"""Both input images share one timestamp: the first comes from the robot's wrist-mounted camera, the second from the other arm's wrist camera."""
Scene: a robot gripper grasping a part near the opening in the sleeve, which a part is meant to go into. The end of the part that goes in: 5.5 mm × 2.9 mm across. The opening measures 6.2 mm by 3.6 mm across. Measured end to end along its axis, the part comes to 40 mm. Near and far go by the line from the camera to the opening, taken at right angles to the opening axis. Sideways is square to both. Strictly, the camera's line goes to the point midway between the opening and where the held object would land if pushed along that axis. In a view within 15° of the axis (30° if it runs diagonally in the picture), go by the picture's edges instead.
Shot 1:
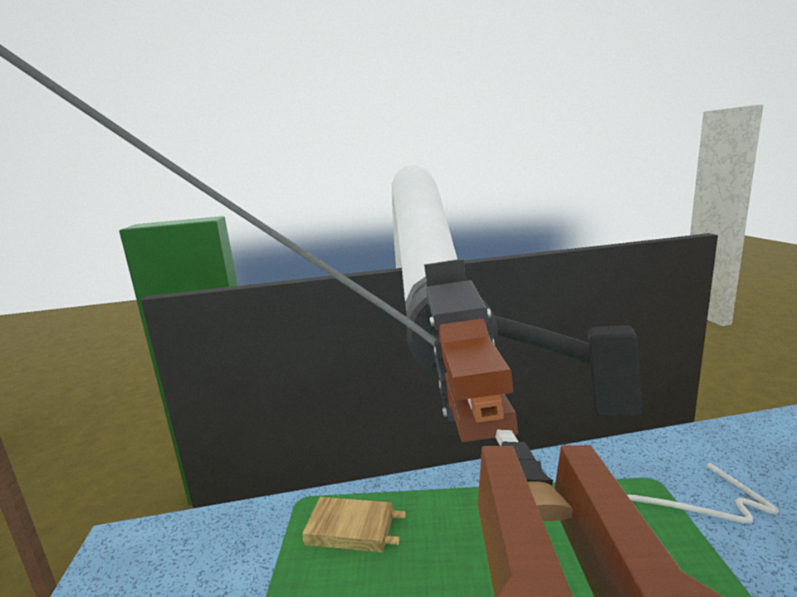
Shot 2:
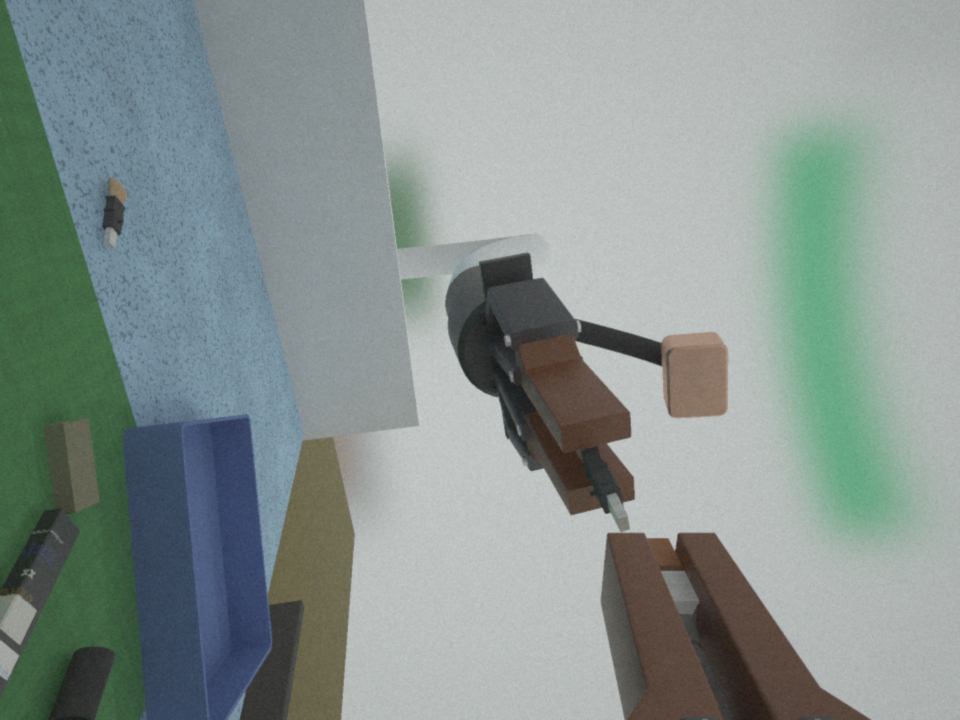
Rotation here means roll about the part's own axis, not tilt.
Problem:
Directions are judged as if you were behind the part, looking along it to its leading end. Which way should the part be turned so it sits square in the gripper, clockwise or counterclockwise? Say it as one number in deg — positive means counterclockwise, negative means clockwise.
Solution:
6.5
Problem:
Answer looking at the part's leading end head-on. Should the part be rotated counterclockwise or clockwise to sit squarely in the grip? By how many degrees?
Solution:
6.5° clockwise
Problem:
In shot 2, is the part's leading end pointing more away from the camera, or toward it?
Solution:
toward
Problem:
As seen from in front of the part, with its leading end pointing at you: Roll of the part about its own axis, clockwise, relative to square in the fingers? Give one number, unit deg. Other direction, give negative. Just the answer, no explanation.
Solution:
-6.5
